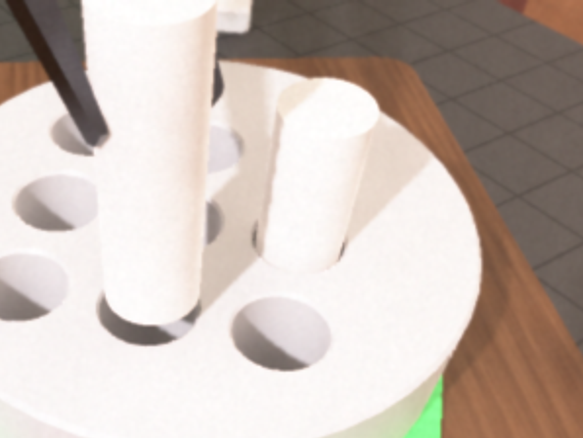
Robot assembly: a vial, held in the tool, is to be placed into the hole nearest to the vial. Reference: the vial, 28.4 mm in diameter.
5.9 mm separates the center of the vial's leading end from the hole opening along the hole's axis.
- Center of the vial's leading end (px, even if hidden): (152, 292)
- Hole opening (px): (148, 306)
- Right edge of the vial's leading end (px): (194, 292)
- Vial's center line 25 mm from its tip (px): (151, 225)
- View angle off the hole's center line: 44°
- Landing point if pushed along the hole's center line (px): (152, 306)

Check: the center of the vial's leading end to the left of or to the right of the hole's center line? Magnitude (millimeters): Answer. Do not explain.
1 mm right

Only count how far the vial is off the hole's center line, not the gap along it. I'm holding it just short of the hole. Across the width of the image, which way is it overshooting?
To the right.

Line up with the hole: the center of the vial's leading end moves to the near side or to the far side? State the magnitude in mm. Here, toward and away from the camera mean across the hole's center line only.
0 mm

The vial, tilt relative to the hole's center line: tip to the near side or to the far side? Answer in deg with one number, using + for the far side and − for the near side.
-1
